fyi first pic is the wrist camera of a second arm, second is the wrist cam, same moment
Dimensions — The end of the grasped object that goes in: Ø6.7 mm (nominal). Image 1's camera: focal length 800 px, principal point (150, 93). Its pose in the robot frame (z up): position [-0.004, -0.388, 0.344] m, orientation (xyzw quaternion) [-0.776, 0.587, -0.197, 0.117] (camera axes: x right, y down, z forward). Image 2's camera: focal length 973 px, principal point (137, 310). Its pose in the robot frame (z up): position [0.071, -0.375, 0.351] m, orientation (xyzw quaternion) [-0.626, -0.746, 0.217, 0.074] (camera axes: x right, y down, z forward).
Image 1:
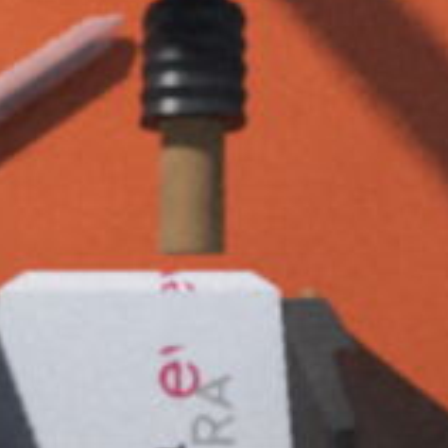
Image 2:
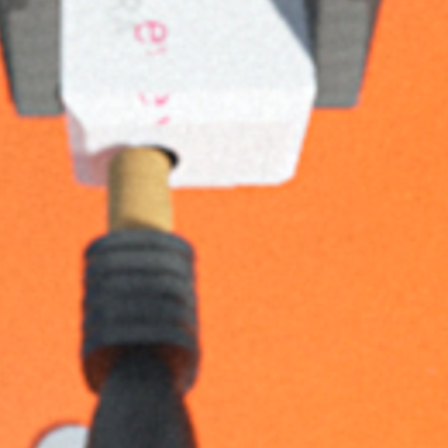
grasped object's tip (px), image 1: (191, 254)
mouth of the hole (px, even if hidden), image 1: (179, 289)
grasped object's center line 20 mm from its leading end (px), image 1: (193, 62)
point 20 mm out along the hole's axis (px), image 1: (175, 112)
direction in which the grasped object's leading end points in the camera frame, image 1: [-0.02, 0.97, -0.25]
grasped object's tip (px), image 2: (138, 168)
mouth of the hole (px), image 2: (148, 161)
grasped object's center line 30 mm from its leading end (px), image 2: (141, 417)
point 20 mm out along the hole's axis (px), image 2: (155, 330)
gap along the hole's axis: 2.8 mm
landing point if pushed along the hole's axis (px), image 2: (137, 145)
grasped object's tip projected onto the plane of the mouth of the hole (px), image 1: (192, 282)
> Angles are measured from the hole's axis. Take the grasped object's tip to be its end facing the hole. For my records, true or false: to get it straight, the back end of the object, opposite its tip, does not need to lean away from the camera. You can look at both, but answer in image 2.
False
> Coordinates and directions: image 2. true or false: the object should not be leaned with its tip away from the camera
true
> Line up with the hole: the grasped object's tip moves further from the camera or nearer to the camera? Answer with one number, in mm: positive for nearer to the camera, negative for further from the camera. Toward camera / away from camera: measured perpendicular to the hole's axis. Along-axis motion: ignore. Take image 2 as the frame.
-3.2
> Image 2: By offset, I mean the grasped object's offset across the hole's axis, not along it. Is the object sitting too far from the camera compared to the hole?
No
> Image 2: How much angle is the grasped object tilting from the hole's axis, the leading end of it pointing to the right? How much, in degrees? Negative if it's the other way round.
1
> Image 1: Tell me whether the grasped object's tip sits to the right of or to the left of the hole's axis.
right
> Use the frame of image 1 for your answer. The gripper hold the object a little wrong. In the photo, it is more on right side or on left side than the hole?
Right side
